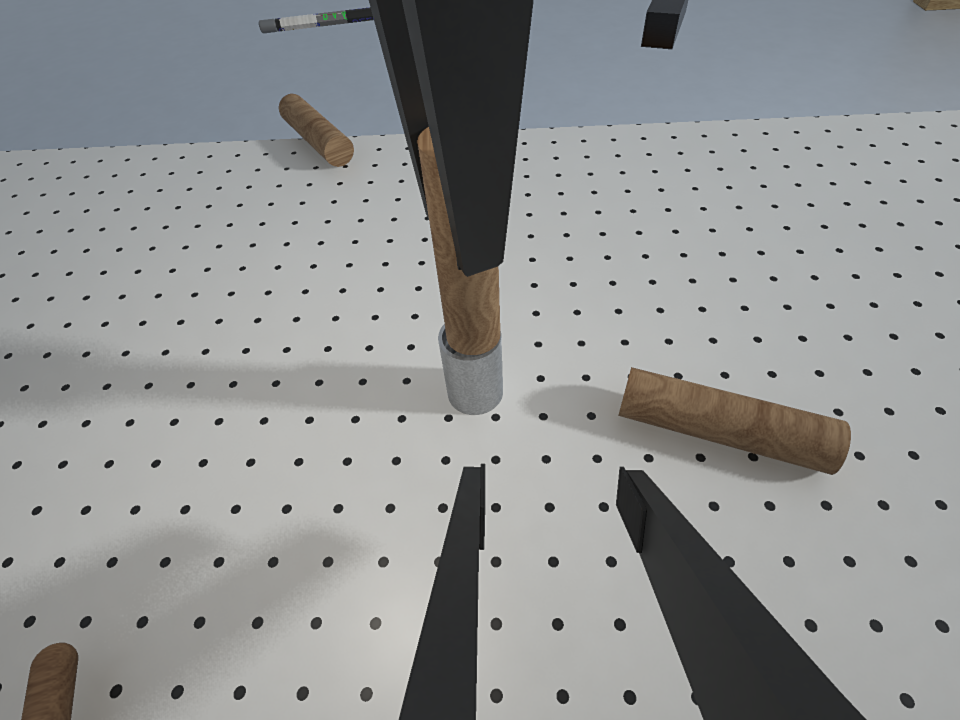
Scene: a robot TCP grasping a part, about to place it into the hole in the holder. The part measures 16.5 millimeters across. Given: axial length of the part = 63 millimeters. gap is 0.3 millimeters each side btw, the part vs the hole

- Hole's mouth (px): [469, 335]
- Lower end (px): [473, 334]
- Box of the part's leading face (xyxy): [446, 314, 500, 355]
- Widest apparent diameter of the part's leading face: 54 px
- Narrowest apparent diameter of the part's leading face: 40 px
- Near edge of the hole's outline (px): [471, 357]
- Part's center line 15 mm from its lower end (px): [470, 298]
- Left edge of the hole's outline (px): [441, 338]
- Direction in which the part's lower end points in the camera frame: [0.05, 0.63, 0.78]
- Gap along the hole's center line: 0.20 cm
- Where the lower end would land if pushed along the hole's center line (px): [473, 338]
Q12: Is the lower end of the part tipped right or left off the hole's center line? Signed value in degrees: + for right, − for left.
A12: 0
